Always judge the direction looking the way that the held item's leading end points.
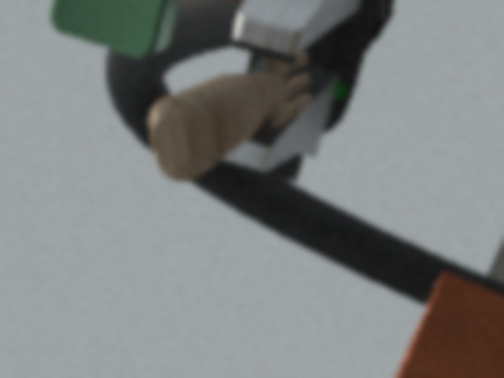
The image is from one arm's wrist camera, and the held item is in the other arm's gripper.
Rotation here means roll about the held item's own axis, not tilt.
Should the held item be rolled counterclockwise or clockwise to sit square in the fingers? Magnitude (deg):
counterclockwise, 21.2°
